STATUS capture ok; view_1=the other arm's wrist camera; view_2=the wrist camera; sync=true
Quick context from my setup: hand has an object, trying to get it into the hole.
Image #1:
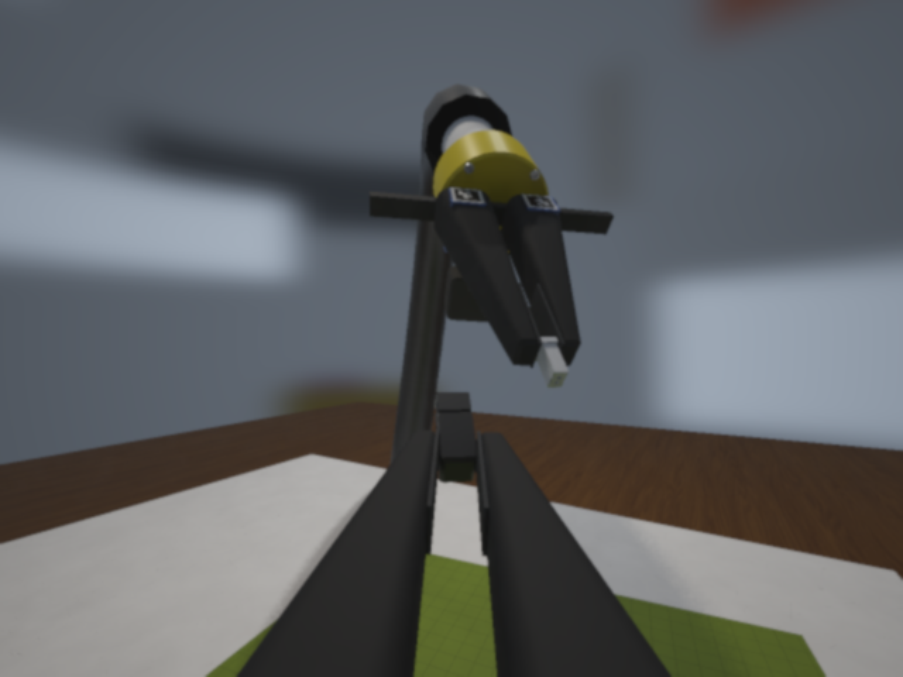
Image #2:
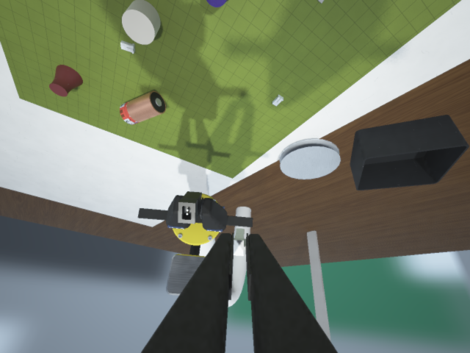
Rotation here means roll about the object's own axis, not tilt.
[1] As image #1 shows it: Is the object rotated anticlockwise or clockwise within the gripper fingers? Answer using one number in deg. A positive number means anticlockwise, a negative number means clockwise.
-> 0
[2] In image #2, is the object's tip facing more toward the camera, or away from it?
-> away
